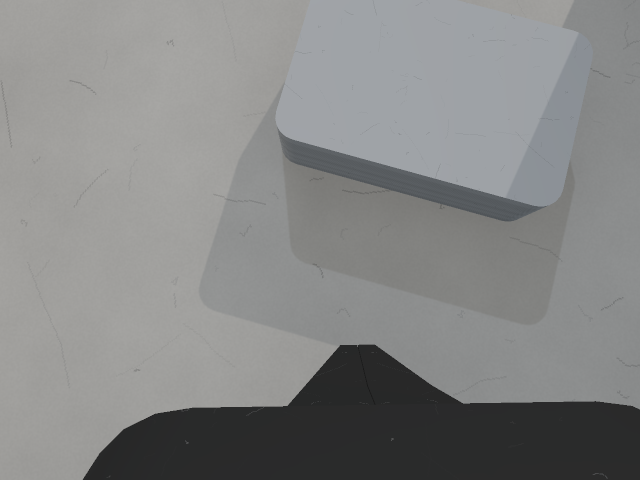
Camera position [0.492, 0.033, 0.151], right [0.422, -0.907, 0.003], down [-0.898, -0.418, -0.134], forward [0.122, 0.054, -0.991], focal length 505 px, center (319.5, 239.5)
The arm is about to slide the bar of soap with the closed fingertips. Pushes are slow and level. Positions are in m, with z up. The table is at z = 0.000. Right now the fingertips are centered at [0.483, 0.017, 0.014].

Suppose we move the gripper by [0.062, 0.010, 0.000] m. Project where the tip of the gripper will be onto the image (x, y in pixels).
[415, 144]

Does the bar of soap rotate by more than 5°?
No
